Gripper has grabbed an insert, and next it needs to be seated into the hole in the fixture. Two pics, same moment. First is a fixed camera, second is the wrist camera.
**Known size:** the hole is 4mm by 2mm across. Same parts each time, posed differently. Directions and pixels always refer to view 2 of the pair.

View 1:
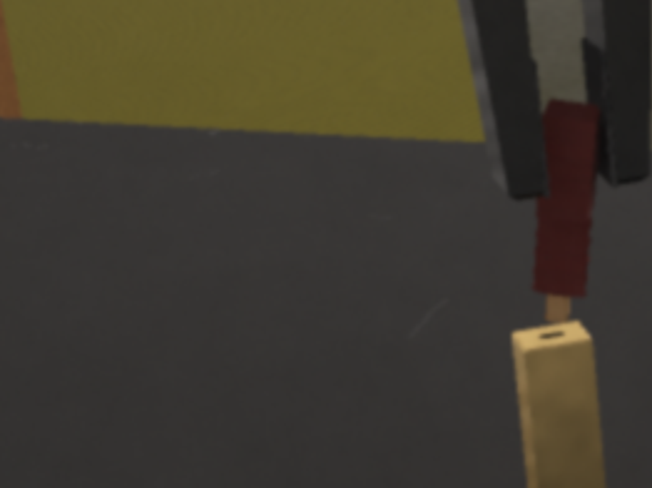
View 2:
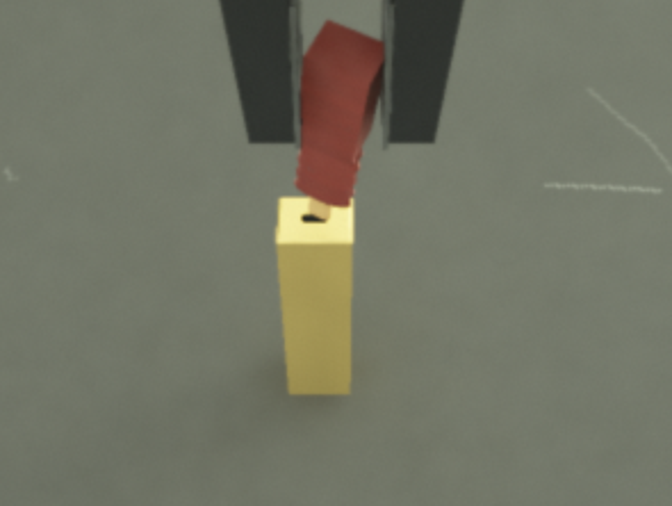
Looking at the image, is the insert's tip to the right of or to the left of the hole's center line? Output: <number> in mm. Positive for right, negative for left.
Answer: +0.7

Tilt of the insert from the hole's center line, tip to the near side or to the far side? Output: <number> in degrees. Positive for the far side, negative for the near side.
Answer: +12

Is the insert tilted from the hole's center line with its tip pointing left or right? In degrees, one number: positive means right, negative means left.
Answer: -6

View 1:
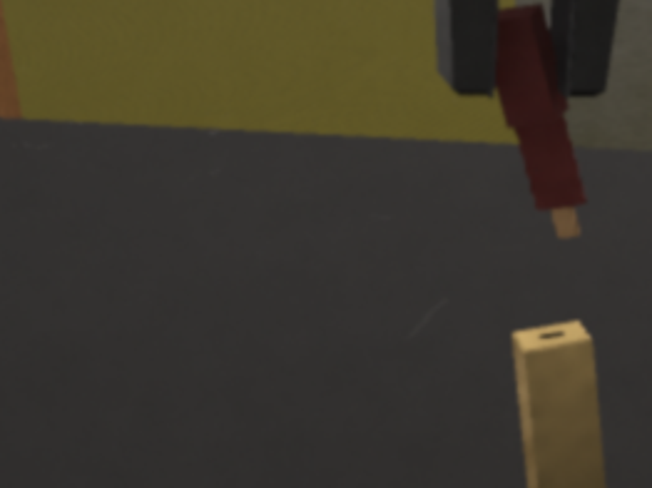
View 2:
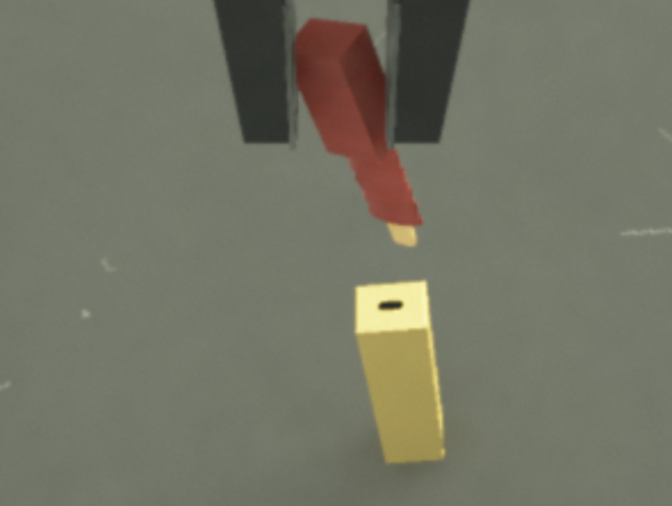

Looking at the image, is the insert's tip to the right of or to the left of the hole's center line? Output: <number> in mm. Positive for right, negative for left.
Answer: +3.6

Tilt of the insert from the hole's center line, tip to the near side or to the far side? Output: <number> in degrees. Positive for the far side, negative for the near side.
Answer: -1

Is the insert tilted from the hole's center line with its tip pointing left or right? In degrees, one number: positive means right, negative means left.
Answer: +9

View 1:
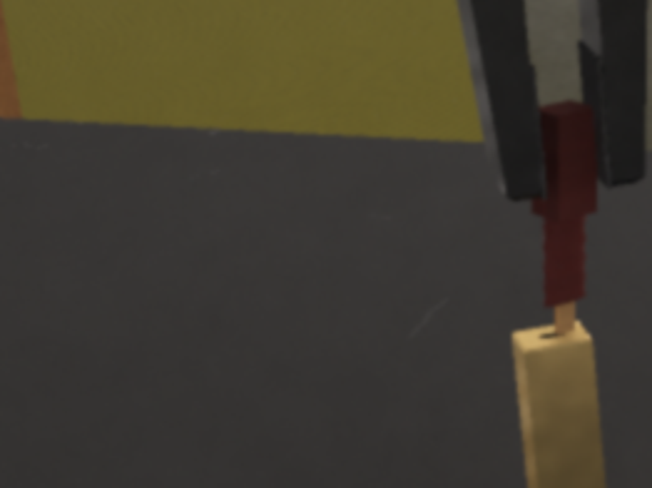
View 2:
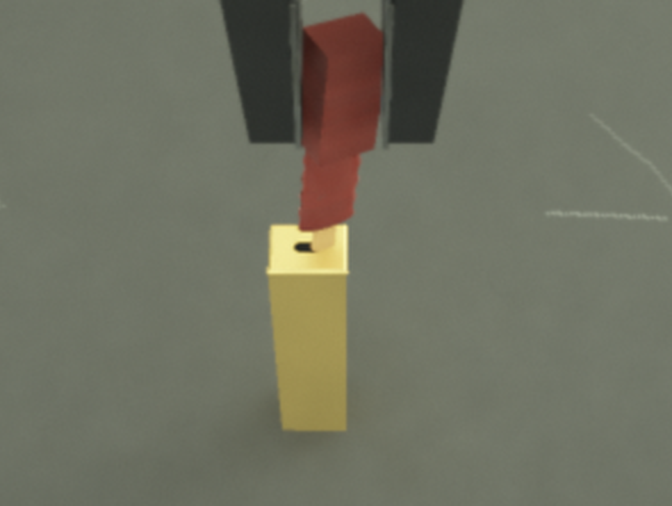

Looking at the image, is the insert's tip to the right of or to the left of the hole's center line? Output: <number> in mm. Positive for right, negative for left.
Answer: +2.0

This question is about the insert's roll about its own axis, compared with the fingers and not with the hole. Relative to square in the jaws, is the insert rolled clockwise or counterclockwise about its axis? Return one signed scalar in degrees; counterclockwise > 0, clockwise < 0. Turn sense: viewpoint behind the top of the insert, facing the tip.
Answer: +29

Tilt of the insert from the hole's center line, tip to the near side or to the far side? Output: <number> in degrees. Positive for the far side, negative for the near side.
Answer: 0

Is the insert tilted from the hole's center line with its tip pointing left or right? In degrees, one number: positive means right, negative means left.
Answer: -5

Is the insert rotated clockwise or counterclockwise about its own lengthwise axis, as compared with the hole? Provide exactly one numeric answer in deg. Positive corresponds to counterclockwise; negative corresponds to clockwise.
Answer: +29

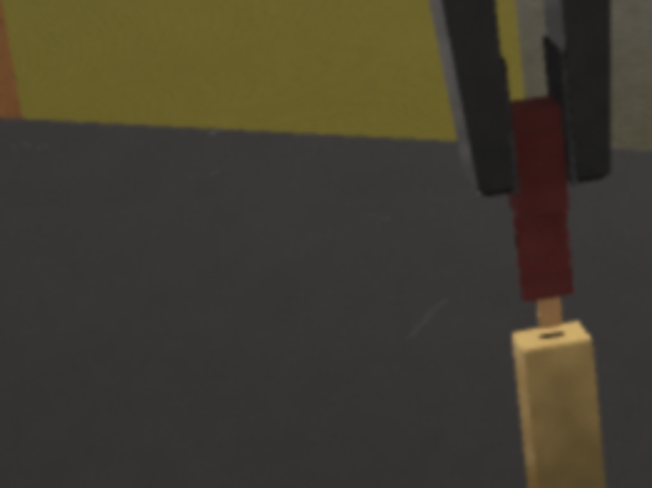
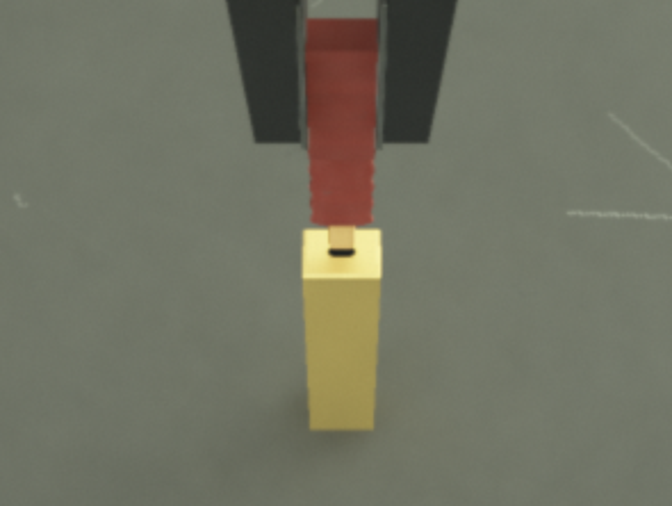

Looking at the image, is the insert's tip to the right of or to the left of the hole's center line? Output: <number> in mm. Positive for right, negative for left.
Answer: 0.0

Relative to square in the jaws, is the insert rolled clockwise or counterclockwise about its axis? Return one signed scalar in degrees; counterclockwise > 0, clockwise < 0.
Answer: 0

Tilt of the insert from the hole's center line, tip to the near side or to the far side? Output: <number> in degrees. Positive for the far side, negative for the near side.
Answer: 0

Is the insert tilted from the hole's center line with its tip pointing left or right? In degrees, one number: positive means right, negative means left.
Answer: 0

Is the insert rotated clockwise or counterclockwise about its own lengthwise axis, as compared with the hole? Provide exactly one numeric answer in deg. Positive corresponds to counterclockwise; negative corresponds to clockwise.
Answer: 0

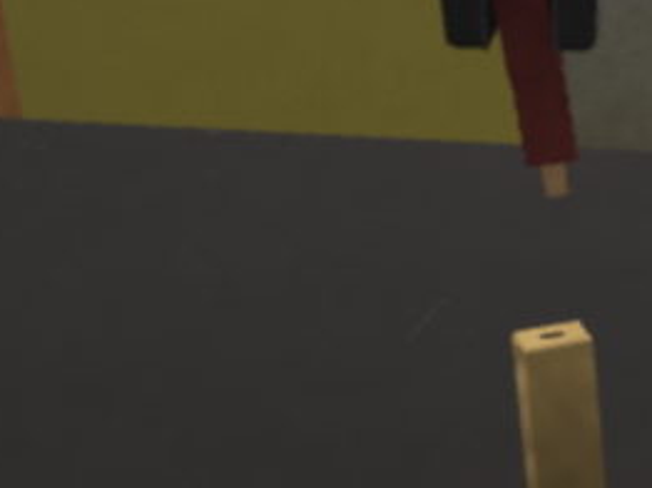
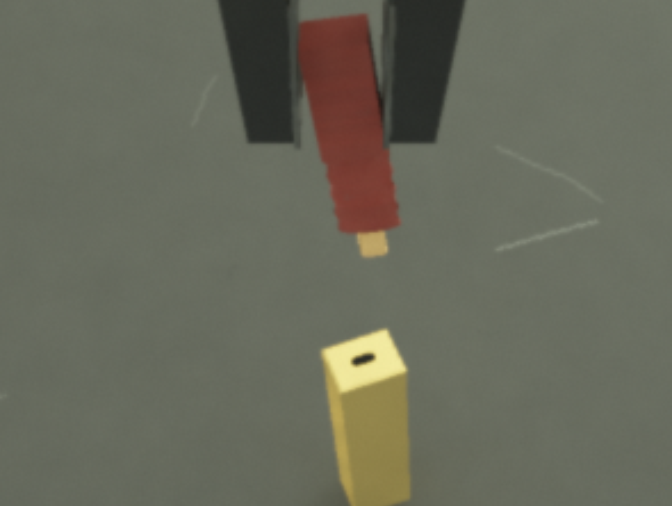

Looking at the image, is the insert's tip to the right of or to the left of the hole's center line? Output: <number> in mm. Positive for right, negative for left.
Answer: +2.7

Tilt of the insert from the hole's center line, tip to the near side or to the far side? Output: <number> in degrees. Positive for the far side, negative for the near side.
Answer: -2

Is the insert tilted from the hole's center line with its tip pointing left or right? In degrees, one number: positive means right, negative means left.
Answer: +5

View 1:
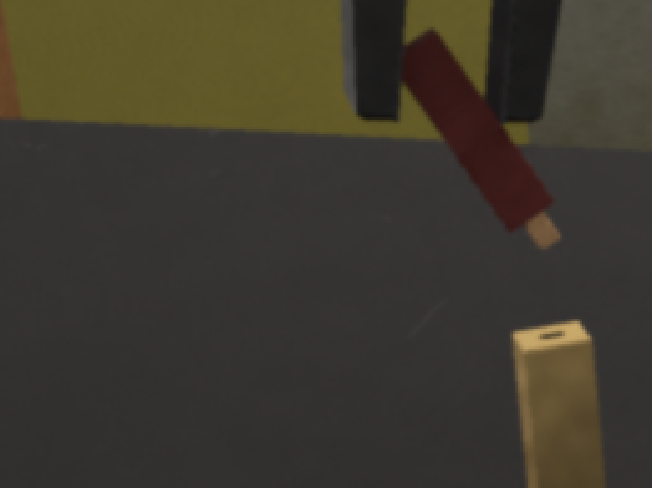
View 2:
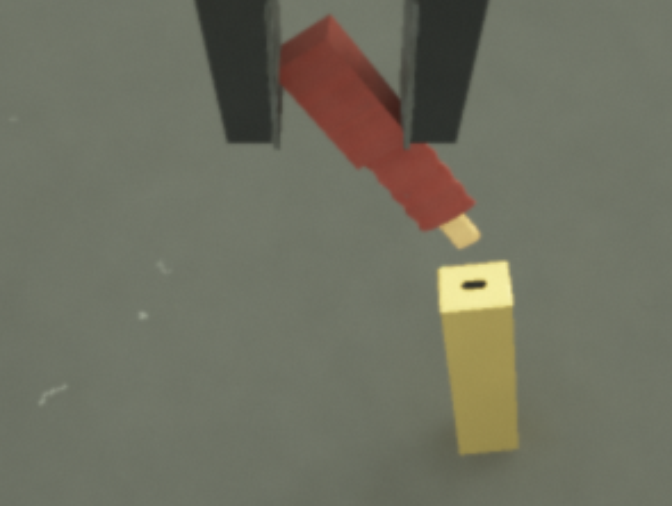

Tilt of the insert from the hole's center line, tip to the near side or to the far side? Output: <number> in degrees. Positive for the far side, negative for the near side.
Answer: -7

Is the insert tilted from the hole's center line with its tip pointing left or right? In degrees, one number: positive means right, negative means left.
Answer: +27
